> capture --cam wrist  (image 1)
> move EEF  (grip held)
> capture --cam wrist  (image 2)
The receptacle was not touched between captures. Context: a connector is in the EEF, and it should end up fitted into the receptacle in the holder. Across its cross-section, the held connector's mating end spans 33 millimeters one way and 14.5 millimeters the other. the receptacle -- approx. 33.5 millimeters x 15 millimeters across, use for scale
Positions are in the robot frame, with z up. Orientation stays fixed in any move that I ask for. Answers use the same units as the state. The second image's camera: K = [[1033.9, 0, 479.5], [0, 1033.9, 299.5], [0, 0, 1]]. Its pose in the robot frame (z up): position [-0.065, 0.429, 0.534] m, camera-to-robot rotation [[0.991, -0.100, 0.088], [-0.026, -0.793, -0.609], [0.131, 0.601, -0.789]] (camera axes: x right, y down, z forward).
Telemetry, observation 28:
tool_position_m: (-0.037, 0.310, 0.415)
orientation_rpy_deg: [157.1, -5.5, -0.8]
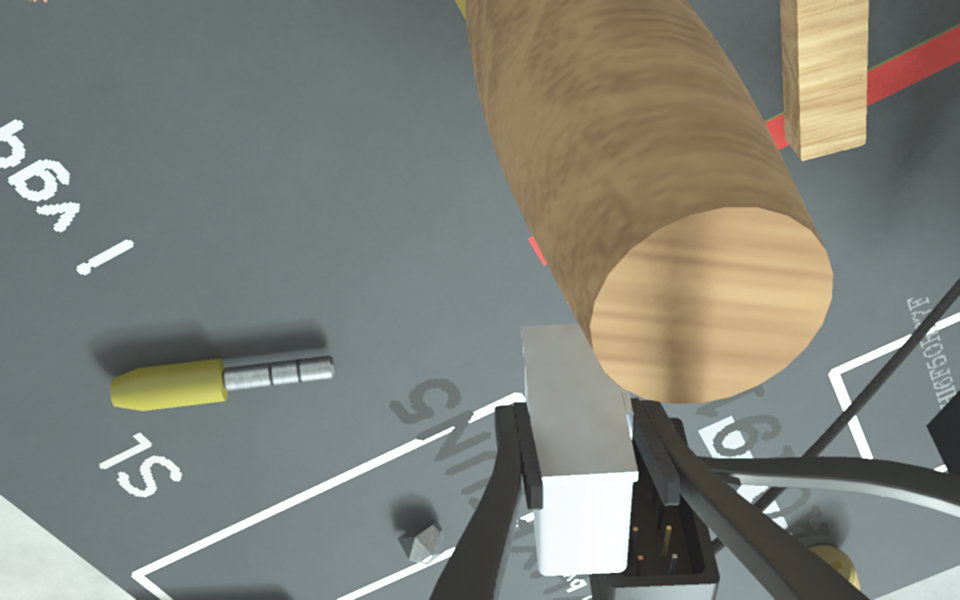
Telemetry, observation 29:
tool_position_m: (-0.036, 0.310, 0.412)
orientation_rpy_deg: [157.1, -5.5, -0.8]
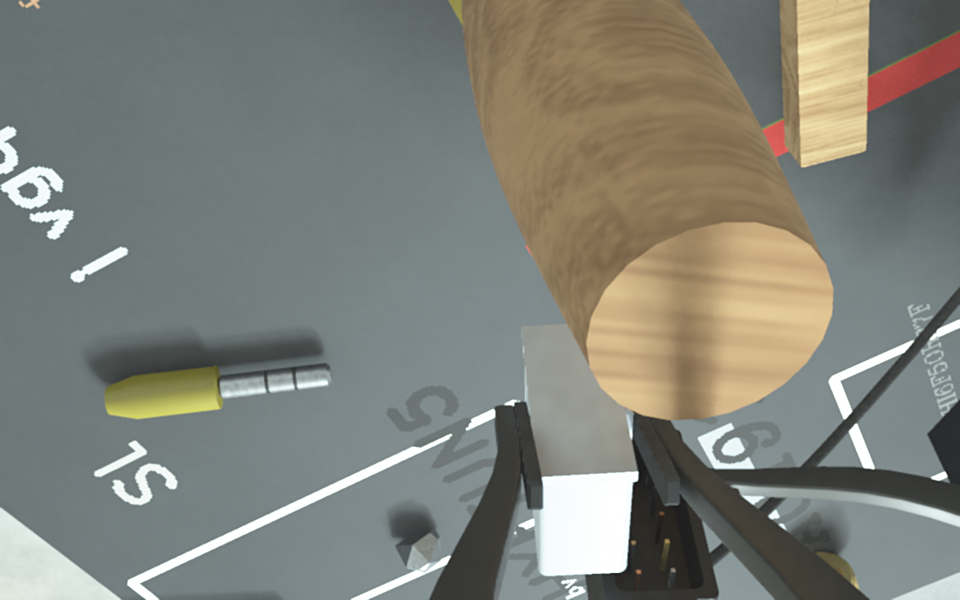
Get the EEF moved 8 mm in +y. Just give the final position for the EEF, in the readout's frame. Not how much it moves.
(-0.036, 0.318, 0.412)
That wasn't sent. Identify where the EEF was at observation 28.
(-0.037, 0.310, 0.415)
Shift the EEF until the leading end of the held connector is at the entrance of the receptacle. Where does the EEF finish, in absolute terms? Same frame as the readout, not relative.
(-0.022, 0.304, 0.412)
